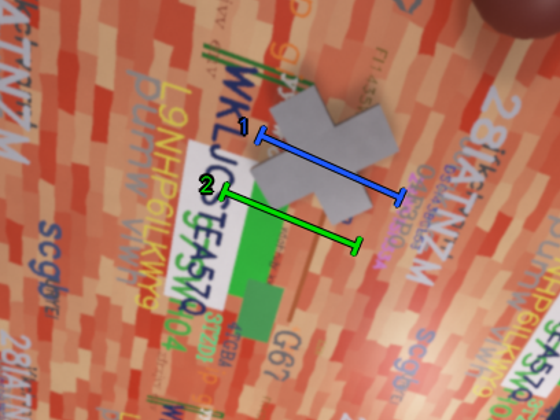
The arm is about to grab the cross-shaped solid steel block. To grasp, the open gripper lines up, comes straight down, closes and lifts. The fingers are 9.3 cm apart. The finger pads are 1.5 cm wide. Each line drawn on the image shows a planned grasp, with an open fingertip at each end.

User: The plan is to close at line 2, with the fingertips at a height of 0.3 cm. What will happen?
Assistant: A finger catches its edge, and pushes it aside.
